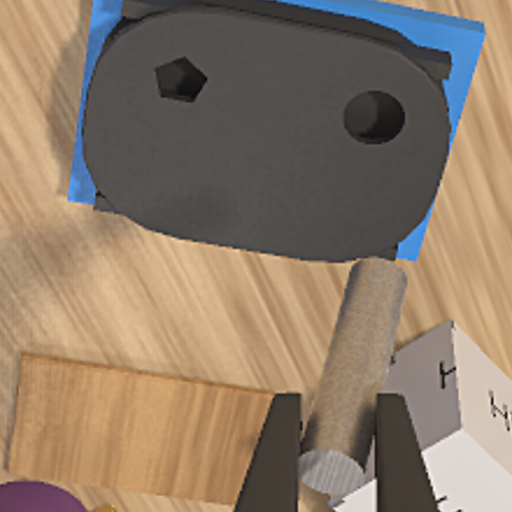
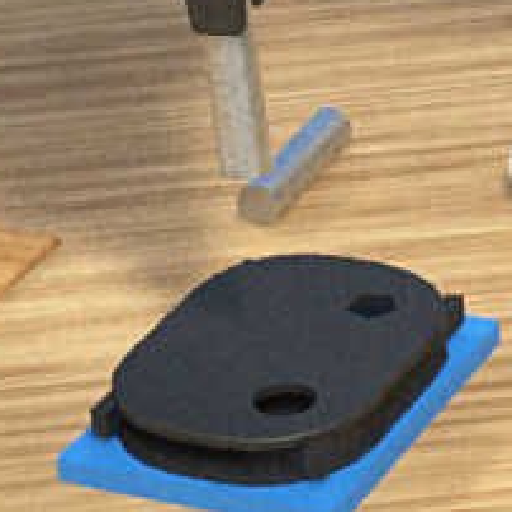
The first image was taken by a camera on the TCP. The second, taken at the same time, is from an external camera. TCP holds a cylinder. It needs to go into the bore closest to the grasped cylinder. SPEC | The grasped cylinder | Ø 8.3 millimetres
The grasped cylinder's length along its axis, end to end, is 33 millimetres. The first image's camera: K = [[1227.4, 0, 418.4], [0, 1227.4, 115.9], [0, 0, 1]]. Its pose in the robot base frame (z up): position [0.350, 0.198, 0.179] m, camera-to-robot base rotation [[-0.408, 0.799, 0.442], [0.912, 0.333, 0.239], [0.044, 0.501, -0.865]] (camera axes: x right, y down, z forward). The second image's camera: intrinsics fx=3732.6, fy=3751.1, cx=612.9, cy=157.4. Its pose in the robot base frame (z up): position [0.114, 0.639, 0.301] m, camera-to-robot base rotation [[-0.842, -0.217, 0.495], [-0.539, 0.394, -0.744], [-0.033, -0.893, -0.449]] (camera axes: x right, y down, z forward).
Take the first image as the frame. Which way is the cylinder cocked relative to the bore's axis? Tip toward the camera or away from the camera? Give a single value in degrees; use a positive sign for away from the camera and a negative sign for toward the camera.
-6
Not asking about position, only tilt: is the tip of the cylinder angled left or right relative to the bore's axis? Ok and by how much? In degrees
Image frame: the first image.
right, 11 deg
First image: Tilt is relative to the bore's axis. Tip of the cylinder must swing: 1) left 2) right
1
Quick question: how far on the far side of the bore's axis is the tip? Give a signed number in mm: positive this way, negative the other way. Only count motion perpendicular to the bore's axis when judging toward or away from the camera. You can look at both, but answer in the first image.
2.8
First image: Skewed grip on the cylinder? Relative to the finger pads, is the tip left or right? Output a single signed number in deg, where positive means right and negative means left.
11
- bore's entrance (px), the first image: (374, 118)
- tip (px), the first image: (378, 279)
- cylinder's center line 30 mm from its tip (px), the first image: (334, 452)
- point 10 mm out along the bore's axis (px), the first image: (374, 149)
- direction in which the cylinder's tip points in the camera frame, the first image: [0.15, -0.58, 0.80]
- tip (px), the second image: (247, 173)
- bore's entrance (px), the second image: (284, 399)
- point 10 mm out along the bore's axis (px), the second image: (279, 344)
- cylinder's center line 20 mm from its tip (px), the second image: (230, 47)
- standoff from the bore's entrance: 40.1 mm
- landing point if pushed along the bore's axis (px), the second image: (267, 398)
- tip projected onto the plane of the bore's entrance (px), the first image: (374, 132)
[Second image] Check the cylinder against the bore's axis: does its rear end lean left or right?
left
